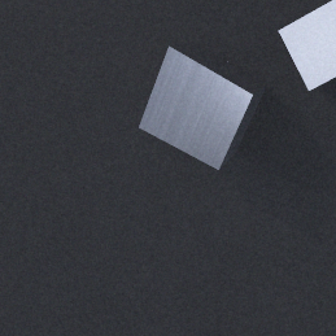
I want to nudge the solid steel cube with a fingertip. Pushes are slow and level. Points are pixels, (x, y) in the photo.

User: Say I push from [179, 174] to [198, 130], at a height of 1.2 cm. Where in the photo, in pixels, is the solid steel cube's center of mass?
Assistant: [206, 105]

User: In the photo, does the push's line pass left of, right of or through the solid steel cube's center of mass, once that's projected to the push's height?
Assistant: Through it

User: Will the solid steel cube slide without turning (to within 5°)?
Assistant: Yes
